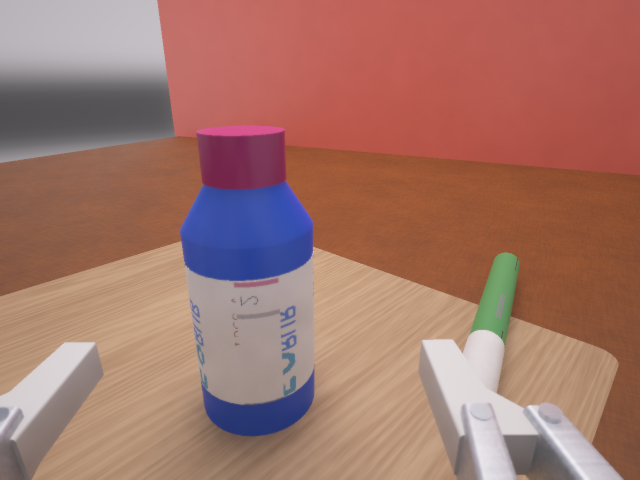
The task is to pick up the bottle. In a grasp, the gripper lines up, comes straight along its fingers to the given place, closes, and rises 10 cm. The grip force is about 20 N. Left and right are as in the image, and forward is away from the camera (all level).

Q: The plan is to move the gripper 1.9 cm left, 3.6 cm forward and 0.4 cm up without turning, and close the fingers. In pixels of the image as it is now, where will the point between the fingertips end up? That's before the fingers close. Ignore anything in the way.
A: [220, 287]

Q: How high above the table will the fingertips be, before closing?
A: 5.0 cm

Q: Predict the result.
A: It's held firmly, and lifts cleanly.

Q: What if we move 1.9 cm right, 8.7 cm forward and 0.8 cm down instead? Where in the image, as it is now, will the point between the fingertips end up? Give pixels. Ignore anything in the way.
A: [324, 258]

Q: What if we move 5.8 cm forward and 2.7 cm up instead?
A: [276, 209]

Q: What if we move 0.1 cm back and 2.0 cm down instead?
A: [263, 414]
